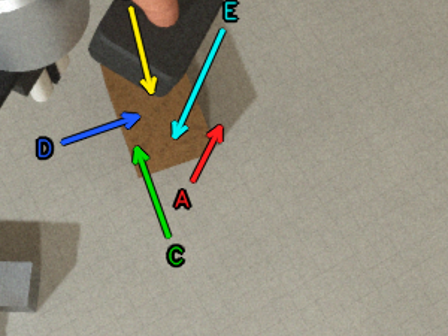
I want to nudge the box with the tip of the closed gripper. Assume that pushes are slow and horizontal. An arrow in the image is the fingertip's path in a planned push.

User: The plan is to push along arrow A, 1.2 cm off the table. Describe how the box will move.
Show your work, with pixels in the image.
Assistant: The push goes from [193, 180] to [220, 127].
In the image, it goes mostly up.
The center of mass is at [155, 109].
The push's line passes right of the center of mass.
Pushing up, right of the center of mass, turns it counterclockwise.
Answer: It slides, and turns counterclockwise by about 30° (seen from above).
